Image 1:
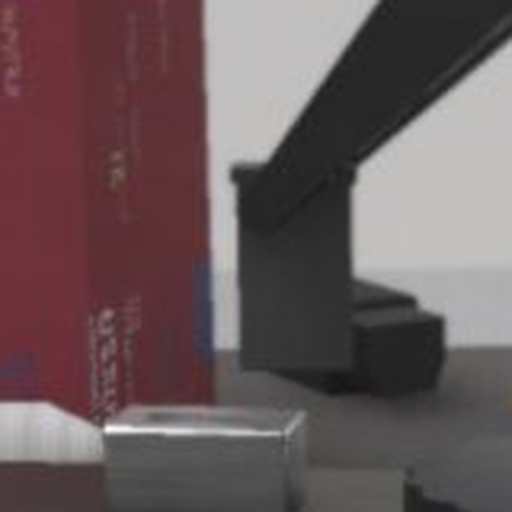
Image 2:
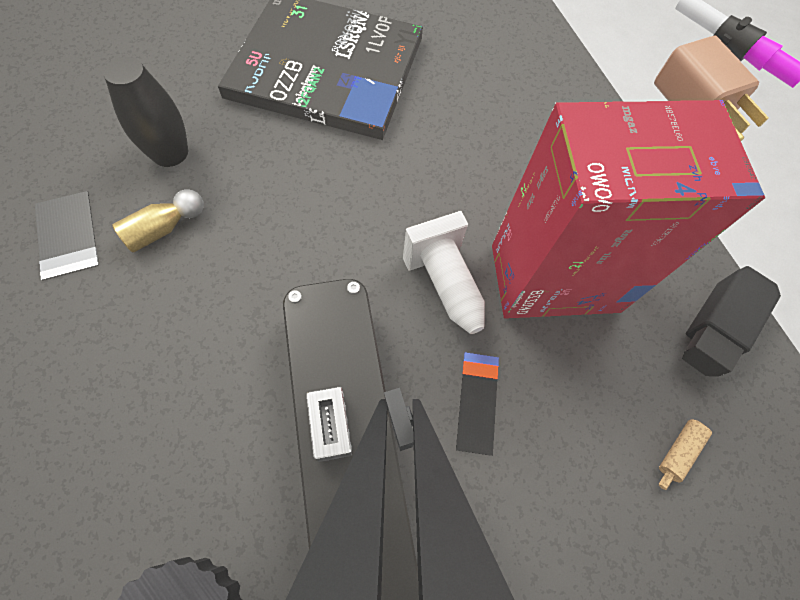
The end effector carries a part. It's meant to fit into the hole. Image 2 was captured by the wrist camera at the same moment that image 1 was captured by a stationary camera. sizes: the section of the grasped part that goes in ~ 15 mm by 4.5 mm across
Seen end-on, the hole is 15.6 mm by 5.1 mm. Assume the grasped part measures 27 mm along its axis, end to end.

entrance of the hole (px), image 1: (204, 418)

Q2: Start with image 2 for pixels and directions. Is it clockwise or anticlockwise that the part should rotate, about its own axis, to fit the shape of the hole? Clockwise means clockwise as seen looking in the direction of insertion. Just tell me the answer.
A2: clockwise

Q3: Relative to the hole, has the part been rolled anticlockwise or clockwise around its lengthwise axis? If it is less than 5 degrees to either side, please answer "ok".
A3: anticlockwise
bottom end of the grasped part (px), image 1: (297, 367)

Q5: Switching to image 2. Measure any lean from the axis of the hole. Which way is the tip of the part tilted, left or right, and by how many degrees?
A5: Right, 3 degrees

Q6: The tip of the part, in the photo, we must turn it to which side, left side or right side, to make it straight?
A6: left
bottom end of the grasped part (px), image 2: (399, 428)

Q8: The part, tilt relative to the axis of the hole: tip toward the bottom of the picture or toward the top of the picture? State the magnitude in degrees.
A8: up, 2 degrees
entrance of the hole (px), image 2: (328, 421)

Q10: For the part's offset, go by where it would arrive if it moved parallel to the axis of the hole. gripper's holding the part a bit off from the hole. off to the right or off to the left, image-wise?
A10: to the right
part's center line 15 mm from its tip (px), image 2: (399, 422)

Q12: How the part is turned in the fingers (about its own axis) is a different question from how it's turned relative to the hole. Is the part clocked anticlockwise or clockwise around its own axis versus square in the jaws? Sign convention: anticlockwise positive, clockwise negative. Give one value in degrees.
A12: +17
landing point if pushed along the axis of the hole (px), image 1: (297, 377)
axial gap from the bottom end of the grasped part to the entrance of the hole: 0.0014 m
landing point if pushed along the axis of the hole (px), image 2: (399, 428)
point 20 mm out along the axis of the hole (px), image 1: (199, 260)
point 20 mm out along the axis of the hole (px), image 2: (322, 410)
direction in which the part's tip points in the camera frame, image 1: [0.01, 0.95, 0.32]

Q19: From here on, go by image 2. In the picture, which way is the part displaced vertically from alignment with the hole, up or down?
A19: Down

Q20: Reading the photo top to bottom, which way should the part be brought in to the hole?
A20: Toward the top

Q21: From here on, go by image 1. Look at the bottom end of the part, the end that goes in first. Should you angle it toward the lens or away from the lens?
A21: toward

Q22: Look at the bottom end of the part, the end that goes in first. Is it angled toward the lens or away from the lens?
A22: away
